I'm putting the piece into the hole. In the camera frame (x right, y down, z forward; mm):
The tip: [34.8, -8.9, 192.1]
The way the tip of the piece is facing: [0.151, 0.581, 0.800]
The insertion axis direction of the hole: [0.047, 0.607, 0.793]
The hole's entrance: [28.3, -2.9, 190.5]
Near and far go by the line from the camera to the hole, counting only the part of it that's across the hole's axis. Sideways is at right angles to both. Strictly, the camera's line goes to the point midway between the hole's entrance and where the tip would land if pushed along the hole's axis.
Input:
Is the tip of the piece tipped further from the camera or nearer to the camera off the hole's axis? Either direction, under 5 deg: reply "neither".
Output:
neither
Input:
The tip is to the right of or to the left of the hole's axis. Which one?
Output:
right
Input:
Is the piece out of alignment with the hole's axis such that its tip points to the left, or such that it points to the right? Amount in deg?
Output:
6 deg right
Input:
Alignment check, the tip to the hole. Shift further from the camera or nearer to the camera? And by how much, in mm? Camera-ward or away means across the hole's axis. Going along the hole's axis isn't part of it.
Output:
7.0 mm nearer
